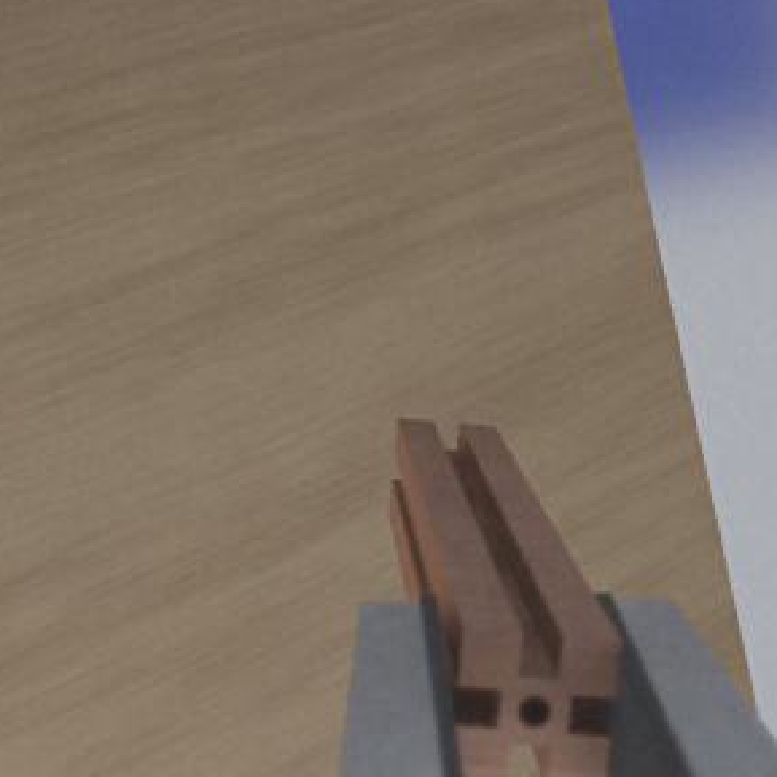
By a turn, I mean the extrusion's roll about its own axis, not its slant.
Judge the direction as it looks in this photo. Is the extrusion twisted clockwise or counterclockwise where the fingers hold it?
Clockwise
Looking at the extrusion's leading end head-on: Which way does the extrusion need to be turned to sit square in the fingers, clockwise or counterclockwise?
Clockwise
